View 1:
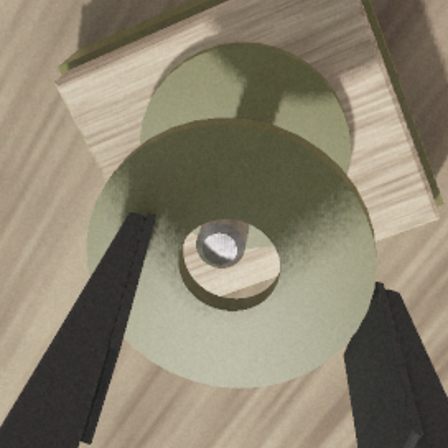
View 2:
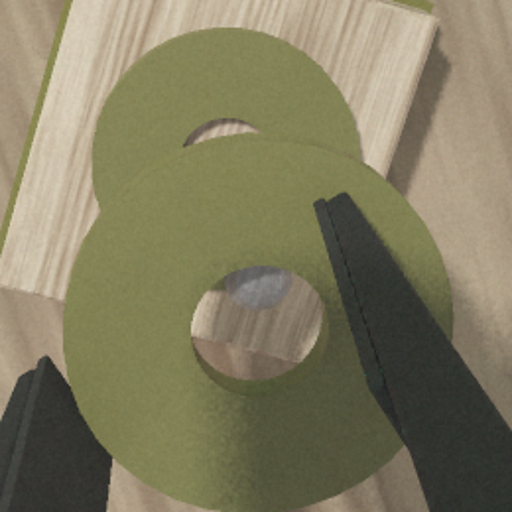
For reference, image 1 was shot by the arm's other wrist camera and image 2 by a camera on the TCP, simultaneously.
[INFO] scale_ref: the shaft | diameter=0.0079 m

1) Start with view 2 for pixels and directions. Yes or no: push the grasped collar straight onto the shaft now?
Yes. It's lined up and straight, so guide it straight on.
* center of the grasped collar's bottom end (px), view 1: [232, 254]
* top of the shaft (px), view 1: [219, 249]
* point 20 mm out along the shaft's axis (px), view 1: [204, 310]
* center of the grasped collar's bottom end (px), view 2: [255, 317]
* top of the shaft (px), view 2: [259, 283]
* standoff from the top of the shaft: 4 mm
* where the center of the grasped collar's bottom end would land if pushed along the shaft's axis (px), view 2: [252, 303]
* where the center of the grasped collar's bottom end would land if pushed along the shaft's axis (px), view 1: [234, 244]
